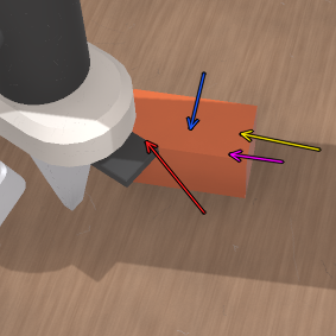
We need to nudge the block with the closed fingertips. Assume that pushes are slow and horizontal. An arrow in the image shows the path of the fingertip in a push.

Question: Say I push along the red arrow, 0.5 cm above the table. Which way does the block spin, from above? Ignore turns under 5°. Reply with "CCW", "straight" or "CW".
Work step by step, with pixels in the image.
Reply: The push goes from [204, 212] to [146, 142].
In the image, it goes mostly up.
The center of mass is at [189, 143]. Projected to the push's height, it's at [190, 157].
The push's line passes left of the center of mass.
Pushing up, left of the center of mass, turns it clockwise.
Answer: CW
